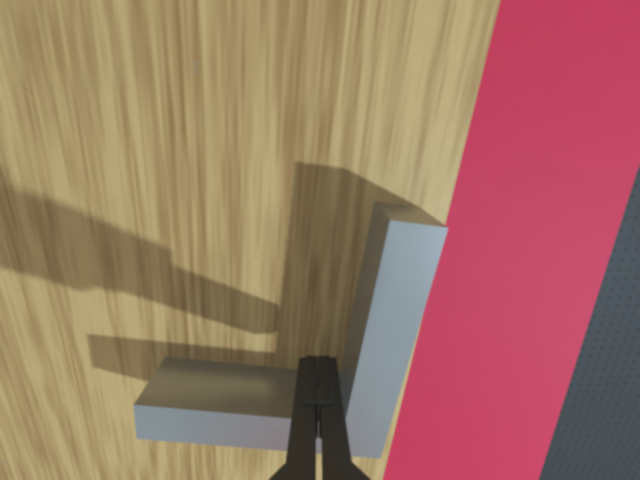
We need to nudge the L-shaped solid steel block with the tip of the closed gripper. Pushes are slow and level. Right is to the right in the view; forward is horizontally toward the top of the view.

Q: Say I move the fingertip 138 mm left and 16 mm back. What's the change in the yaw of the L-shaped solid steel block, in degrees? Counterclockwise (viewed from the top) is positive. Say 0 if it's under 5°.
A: 0

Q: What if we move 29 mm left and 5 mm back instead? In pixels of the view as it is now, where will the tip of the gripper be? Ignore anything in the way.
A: (260, 380)
